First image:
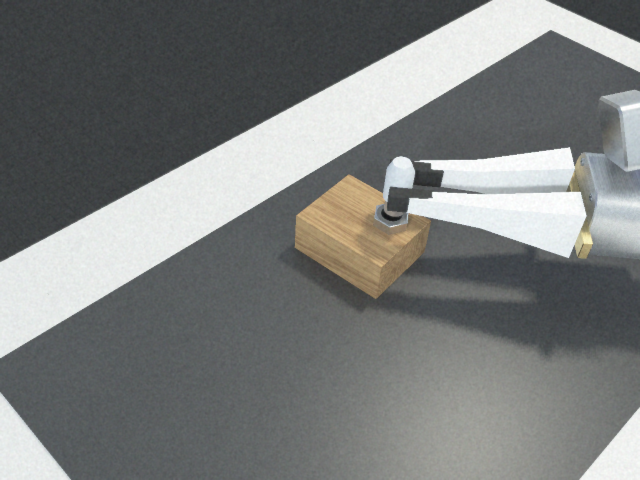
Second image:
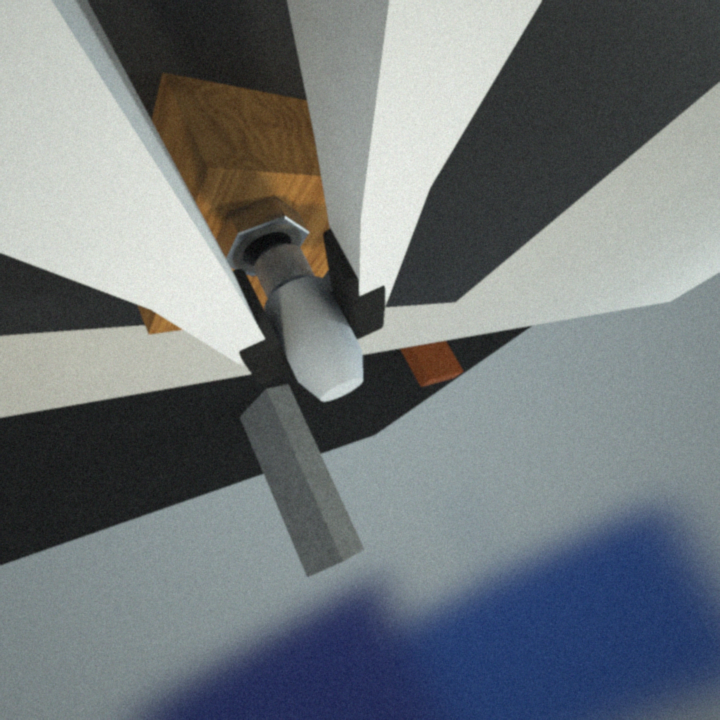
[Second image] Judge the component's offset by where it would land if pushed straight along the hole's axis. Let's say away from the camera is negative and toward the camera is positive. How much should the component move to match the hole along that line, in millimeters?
-1.0 mm

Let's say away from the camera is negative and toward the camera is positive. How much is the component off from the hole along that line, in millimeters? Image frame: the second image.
+1.0 mm

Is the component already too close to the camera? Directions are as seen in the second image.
Yes

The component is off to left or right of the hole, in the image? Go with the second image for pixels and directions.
Right

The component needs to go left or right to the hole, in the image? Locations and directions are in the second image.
Left

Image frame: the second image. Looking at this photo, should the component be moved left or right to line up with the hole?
It should be moved left.
